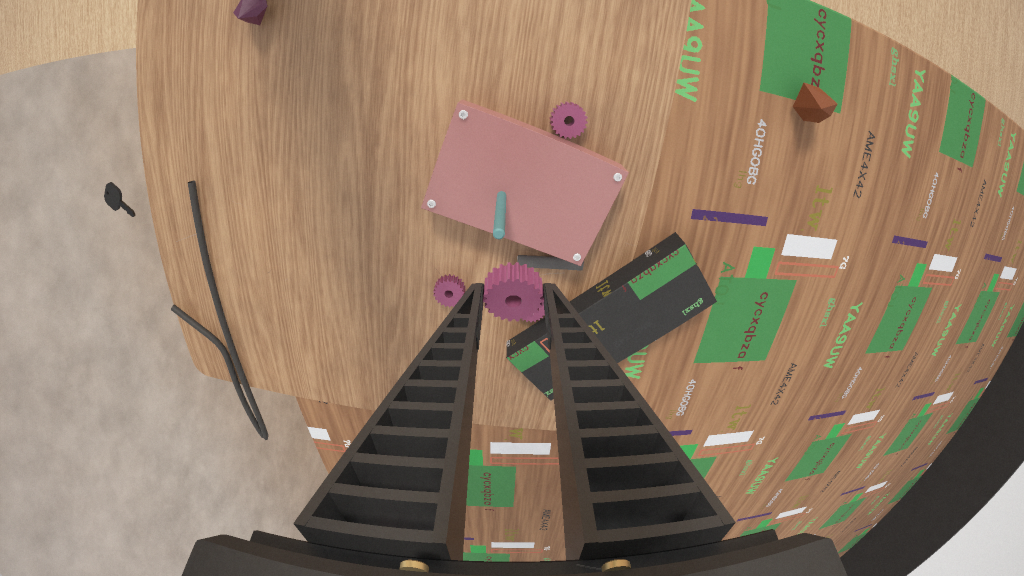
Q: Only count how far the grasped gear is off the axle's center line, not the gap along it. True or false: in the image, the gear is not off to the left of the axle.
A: True
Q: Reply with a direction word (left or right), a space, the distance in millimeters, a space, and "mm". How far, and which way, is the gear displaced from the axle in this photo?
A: right 7 mm
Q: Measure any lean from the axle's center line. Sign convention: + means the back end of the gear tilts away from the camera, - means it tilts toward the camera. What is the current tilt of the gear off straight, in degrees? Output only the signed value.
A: +14
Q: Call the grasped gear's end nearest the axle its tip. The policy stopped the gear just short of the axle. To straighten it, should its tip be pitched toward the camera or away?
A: Its tip should be pitched away from the camera.
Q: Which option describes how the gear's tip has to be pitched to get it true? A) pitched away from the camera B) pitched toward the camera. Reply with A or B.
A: A
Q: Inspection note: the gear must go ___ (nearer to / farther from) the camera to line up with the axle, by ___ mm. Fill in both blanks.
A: Nearer to, 4 mm
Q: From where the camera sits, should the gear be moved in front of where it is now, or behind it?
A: in front
